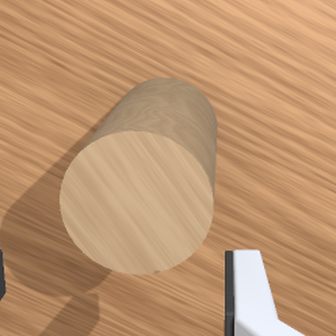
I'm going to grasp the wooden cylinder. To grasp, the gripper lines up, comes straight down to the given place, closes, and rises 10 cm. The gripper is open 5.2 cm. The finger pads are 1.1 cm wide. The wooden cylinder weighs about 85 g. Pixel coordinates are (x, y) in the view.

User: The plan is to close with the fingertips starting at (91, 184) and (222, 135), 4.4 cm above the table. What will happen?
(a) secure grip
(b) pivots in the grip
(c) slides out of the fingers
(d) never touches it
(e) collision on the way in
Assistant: a
